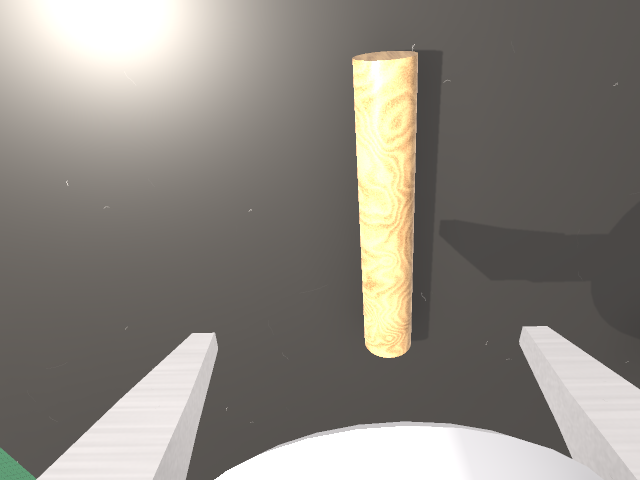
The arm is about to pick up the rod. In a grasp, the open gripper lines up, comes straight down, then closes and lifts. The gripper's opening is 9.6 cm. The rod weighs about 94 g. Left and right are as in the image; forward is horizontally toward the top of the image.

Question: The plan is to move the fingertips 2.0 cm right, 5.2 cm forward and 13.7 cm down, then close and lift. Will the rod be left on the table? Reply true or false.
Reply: false

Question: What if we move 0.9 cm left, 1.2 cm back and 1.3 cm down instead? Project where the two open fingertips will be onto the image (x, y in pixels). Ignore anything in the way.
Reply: (203, 339) and (473, 333)

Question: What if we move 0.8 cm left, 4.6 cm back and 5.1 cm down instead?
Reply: (235, 338) and (440, 334)

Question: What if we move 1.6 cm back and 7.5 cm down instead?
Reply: (254, 257) and (452, 252)

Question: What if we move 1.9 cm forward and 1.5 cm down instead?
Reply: (219, 264) and (516, 257)
